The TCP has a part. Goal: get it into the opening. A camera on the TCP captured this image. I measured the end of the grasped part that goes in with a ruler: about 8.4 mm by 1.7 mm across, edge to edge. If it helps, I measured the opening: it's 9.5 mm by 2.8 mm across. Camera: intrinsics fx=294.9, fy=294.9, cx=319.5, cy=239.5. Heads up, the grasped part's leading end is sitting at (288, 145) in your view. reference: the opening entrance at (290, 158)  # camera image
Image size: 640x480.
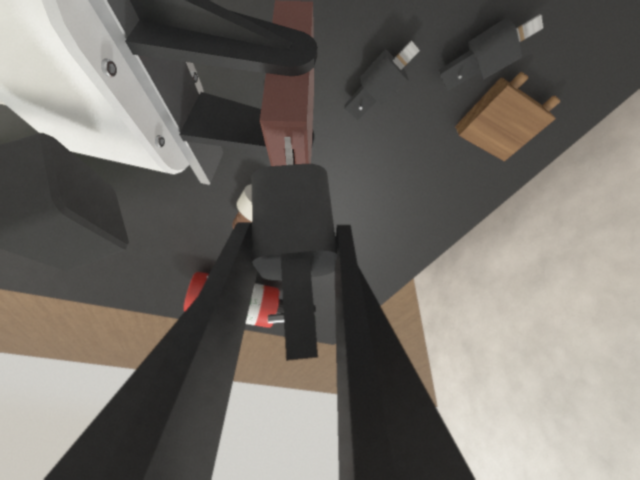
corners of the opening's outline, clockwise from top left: (285, 149), (293, 149), (295, 167), (287, 167)
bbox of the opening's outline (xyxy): [285, 149, 295, 167]
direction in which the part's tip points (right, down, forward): [-0.10, -0.93, 0.36]
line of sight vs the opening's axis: 54°
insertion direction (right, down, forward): [0.02, -0.93, 0.37]
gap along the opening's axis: 0.24 cm
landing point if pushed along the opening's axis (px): (289, 139)
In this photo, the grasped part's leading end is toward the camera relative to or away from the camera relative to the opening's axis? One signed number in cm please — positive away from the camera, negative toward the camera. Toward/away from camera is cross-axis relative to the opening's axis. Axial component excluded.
-0.96
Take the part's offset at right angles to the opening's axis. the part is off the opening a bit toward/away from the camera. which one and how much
toward, 9.6 mm
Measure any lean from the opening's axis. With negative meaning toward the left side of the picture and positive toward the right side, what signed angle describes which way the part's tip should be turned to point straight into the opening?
+7°
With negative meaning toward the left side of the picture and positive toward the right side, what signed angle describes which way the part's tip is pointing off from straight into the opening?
-7°
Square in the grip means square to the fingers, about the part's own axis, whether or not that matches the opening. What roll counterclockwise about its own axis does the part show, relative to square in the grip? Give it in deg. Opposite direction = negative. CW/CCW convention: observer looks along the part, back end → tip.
0
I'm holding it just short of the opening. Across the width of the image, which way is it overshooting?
To the left.
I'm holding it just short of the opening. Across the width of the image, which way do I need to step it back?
To the right.
